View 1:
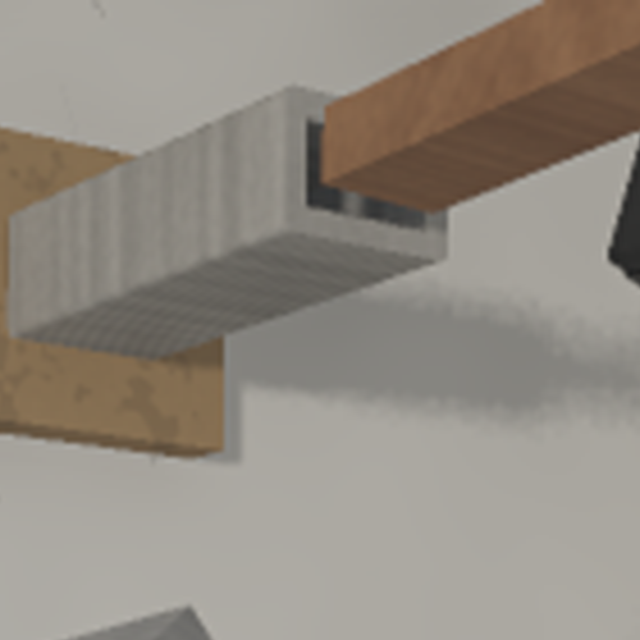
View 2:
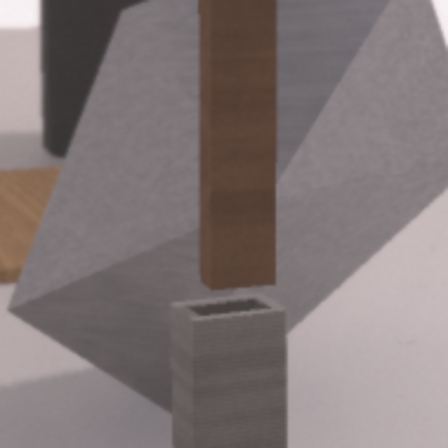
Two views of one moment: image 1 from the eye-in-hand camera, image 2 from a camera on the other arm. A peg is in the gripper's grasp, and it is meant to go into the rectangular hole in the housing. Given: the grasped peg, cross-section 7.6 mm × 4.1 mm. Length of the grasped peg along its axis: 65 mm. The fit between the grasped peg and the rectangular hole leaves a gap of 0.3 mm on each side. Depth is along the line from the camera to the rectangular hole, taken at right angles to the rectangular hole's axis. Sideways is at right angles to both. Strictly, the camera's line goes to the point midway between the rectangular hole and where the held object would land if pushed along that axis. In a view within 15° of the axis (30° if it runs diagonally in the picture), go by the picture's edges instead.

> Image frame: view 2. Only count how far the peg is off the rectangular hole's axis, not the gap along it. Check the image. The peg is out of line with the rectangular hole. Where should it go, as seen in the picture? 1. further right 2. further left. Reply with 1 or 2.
2

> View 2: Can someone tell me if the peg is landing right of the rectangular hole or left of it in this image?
It's landing right of it.

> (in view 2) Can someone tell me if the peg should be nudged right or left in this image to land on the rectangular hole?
It should be nudged left.
